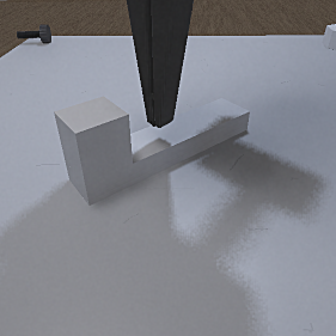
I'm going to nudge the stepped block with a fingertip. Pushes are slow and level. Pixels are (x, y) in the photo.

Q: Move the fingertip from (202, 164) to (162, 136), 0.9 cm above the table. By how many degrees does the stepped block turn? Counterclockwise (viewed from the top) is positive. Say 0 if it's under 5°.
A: 27
